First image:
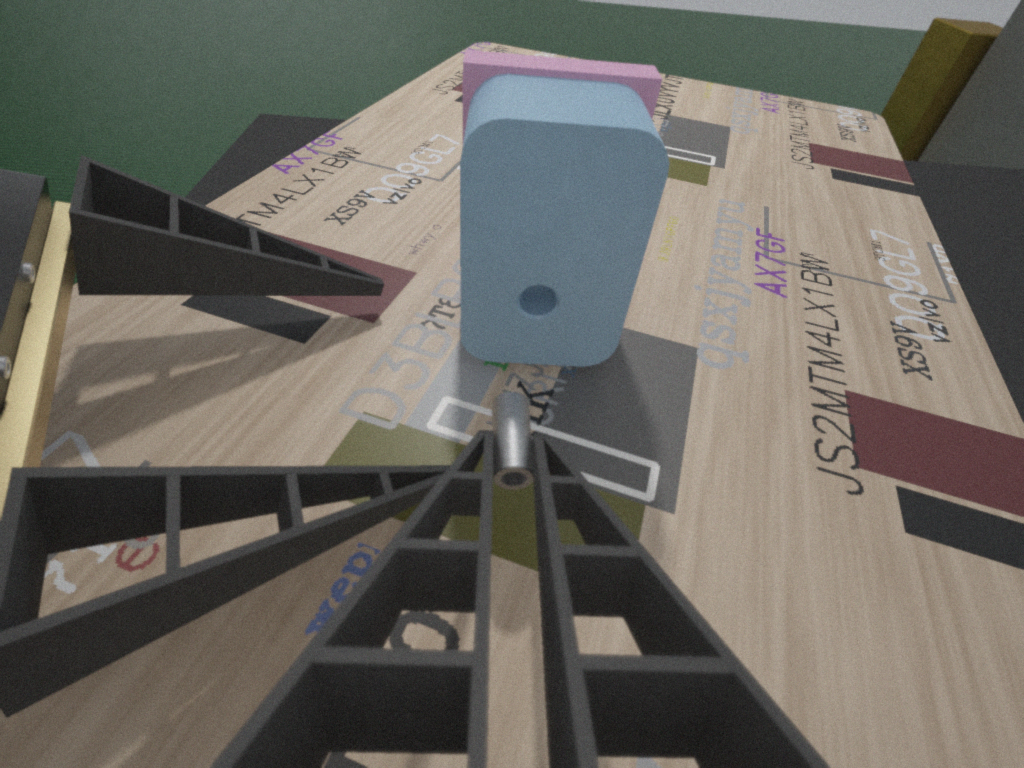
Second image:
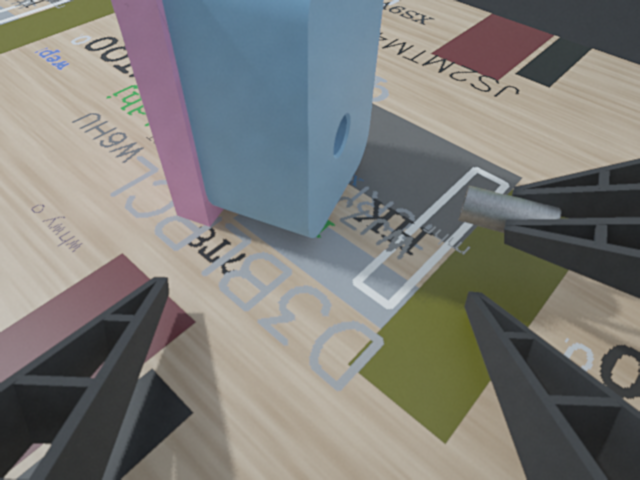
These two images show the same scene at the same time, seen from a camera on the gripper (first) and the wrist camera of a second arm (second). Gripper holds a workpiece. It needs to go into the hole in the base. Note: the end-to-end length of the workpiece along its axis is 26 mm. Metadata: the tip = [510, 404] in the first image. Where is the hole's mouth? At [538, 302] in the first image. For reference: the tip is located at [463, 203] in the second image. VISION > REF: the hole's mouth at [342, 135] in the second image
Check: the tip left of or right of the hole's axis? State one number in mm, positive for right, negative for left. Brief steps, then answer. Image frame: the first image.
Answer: Tip at [510, 404], hole at [538, 302]
Gap along the axis ≈ 43.0 mm
Pushed straight in, it lands at [511, 312]
Its miss has a component of 27.0 px left
Scale that way ≈ 2.85 px/mm
Offset = 27.0 / 2.85 = 9.5 mm
So: -9.5
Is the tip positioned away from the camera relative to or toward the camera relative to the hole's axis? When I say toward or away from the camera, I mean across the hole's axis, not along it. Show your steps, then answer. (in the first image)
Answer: The first image: tip at [510, 404], hole at [538, 302]
The second image: tip at [463, 203], hole at [342, 135]
Let g be the gap along the axis, d the offset away from the first image's camera, and s the offset to the right in the first image
s ≈ -9.4 mm
In the first image it looks 29.3 mm out along the axis: 0.61 g + 0.79 d + 0.03 s = 29.3
In the second image it looks 40.5 mm out along the axis: 0.96 g + 0.18 d + 0.19 s = 40.5
Solving: g = 43.3 mm, d = 4.0 mm
So: Away
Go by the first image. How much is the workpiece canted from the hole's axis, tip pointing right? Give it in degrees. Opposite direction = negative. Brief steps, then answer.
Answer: Tip at [510, 404]
20 mm back along its center line: [512, 460]
If it were straight, that would be at [509, 460]
The difference has a component of 3.1 px right
At about 3.71 px/mm, that's 3.1 / 3.71 = 0.8 mm
Its tail end leans asin(0.8 / 20) = 2° that way, so its tip points left
So: -2
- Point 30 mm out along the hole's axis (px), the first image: [541, 362]
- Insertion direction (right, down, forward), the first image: [0.00, -0.72, 0.69]
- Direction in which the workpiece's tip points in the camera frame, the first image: [-0.04, -0.73, 0.69]
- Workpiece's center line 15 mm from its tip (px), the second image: [514, 216]
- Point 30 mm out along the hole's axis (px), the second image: [432, 160]
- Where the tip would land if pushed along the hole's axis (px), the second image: [331, 164]
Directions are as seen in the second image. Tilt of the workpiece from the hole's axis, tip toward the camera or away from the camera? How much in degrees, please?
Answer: Toward, 2 degrees
